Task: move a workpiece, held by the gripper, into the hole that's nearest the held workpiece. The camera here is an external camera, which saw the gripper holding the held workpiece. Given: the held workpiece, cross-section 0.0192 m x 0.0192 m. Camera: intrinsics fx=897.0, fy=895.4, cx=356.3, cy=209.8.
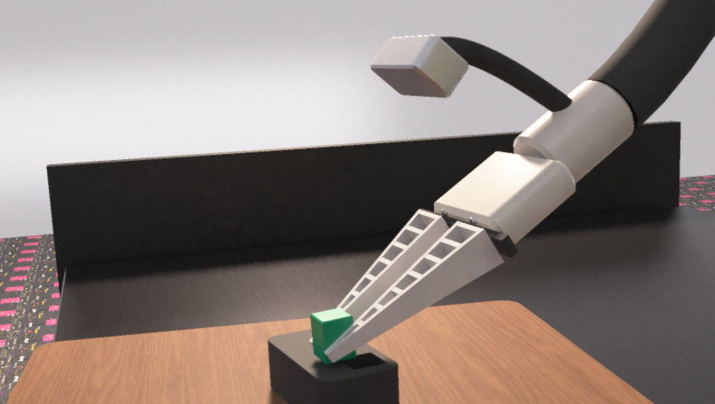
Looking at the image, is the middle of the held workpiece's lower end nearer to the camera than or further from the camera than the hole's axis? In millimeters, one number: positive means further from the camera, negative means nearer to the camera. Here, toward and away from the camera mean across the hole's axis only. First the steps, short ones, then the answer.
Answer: Leading end at (335, 356), hole at (362, 360)
Gap along the axis ≈ 2.9 mm
Pushed straight in, it lands at (335, 361)
Its miss has a component of 0.6 px further from the camera
Scale that way ≈ 0.58 px/mm
Offset = 0.6 / 0.58 = 1.0 mm
Answer: 1.0

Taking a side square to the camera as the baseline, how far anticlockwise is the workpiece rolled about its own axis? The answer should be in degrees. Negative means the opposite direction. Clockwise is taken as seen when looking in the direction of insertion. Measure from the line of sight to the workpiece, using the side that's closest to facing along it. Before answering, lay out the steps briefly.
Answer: Across its leading end, its midline runs from (321, 359) to (348, 353)
Square to the camera, that would run from (320, 358) to (349, 355)
So it's rolled about 21° anticlockwise
Answer: 21

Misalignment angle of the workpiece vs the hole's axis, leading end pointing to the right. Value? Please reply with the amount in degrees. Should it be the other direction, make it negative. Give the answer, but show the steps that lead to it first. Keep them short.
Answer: Leading end at (335, 356)
20 mm back along its center line: (332, 324)
If it were straight, that would be at (333, 324)
The difference has a component of 1.3 px to the left
At about 1.71 px/mm, that's 1.3 / 1.71 = 0.8 mm
Its back end leans asin(0.8 / 20) = 2° that way, so its leading end points to the right
Answer: 2

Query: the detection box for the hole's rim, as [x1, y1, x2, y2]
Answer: [337, 352, 387, 369]

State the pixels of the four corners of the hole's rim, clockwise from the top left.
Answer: (337, 358), (370, 352), (387, 362), (353, 369)

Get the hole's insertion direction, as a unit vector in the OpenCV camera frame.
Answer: [0.04, 0.98, 0.18]

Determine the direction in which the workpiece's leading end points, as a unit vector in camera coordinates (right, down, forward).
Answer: [0.08, 0.98, 0.20]
